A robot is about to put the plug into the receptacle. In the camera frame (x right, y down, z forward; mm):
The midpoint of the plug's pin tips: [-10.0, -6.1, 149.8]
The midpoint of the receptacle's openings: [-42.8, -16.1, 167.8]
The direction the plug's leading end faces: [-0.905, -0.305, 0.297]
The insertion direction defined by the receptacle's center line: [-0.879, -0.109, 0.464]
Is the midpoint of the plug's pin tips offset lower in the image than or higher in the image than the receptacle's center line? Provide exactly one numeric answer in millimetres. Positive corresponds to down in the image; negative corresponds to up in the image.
6
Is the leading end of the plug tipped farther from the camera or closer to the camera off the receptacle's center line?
Closer
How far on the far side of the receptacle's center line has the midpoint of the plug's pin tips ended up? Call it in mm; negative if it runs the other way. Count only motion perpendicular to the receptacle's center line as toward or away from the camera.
-1
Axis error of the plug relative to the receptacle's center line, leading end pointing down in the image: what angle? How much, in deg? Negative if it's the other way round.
-12
